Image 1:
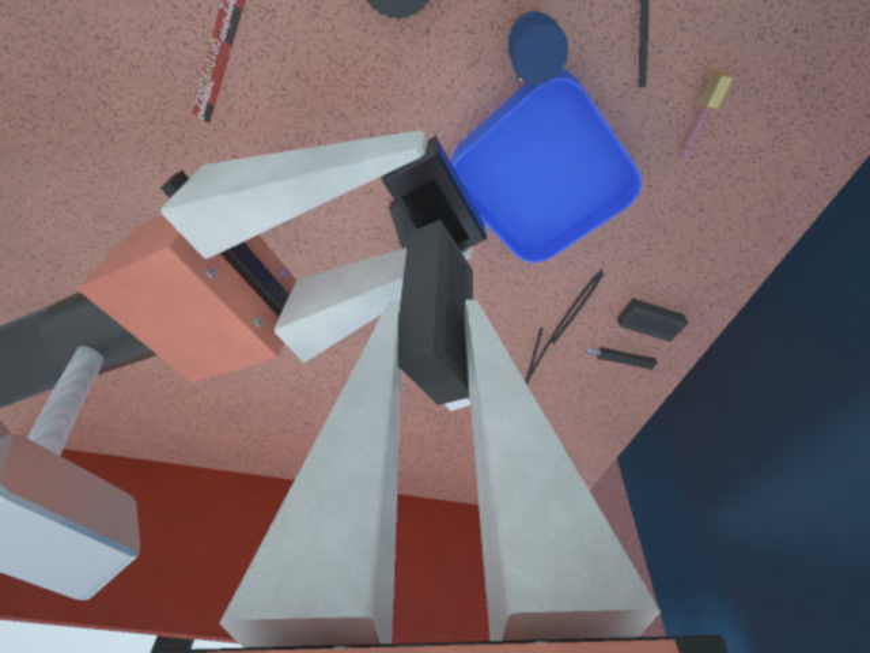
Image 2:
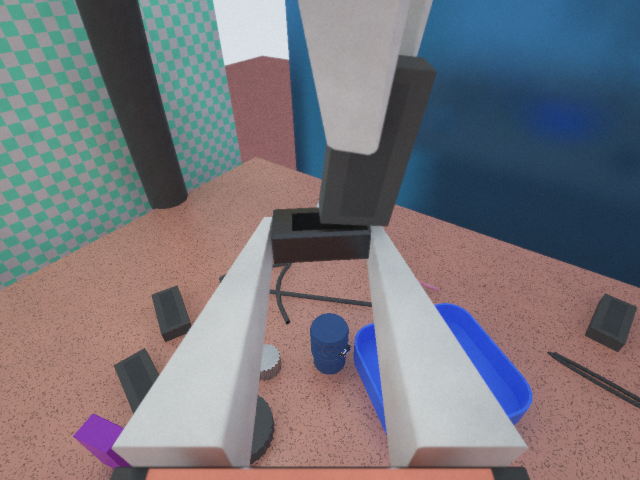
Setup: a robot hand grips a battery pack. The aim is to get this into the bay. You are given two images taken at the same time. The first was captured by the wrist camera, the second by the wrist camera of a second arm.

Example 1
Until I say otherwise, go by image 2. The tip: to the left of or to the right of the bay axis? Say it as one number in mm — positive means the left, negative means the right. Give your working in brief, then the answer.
Tip at [352, 214], bay at [324, 220]
Gap along the axis ≈ 5.3 mm
Pushed straight in, it lands at [351, 224]
Its miss has a component of 27.3 px to the right
Scale that way ≈ 2.08 px/mm
Offset = 27.3 / 2.08 = 13.1 mm
=> -13.1
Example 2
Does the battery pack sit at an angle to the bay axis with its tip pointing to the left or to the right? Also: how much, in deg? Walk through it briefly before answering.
Tip at [352, 214]
30 mm back along its center line: [364, 157]
If it were straight, that would be at [355, 153]
The difference has a component of 9.0 px to the right
At about 2.43 px/mm, that's 9.0 / 2.43 = 3.7 mm
Its tail end leans asin(3.7 / 30) = 7° that way, so its tip points to the left
=> 7 degrees left
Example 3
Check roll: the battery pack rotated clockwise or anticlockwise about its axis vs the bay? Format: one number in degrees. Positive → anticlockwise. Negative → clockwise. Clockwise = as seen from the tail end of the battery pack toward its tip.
-1
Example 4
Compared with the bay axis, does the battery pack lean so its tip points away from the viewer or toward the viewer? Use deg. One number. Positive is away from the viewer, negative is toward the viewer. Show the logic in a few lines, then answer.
If it were straight, the battery pack would be seen about 59° from end-on
It's seen about 53° from end-on
Its tail end leans 59 - 53 = 6° toward the viewer, so its tip points away from the viewer
=> +6
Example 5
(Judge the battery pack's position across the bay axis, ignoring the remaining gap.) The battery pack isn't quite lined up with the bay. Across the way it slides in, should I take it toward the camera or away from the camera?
away
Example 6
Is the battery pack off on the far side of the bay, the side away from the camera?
No
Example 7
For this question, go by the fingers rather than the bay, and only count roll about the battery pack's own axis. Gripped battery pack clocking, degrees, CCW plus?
+28°
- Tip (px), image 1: [441, 251]
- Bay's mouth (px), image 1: [436, 218]
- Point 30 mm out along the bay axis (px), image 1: [438, 256]
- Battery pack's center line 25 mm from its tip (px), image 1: [439, 292]
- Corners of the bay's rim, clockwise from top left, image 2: [291, 213], [354, 210], [359, 227], [292, 231]
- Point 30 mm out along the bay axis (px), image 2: [324, 162]
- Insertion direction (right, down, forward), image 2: [0.01, 0.81, 0.58]
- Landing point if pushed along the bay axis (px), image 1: [441, 245]
